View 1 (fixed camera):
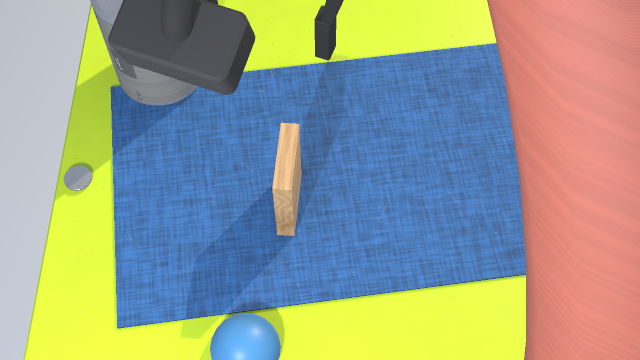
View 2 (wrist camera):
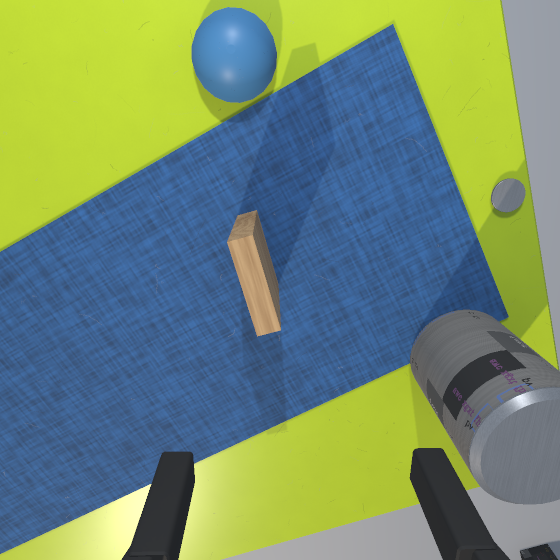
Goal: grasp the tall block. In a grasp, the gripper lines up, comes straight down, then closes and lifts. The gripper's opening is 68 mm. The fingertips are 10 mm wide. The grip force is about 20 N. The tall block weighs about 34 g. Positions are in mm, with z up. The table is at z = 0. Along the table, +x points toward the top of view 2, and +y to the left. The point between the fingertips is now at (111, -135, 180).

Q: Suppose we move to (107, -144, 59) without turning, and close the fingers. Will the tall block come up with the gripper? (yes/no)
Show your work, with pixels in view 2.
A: Open fingertips: (245, 320) and (362, 320)
Their height above the table: 59 mm
Way in: clear.
The fingers overlap it by 17 mm from their tips.
They only catch its edge, so the first finger pushes it aside.
Answer: no
